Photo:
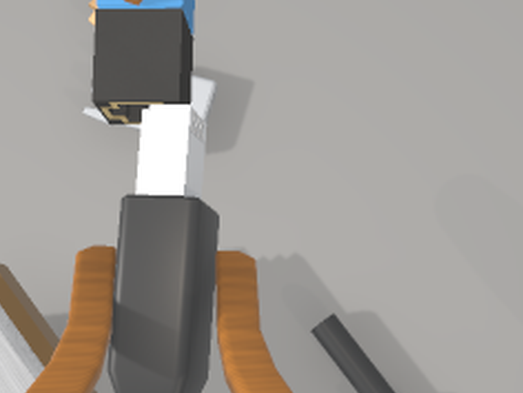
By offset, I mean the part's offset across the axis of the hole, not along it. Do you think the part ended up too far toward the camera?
Yes
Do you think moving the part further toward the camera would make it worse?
Yes
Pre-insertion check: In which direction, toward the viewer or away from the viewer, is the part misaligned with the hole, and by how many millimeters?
Toward the viewer, 12.1 mm
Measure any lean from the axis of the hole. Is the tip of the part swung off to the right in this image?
Yes.
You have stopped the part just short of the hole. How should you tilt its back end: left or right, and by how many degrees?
Right, 2°
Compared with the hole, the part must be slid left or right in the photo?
Left
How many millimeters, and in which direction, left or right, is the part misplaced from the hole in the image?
6.1 mm, right
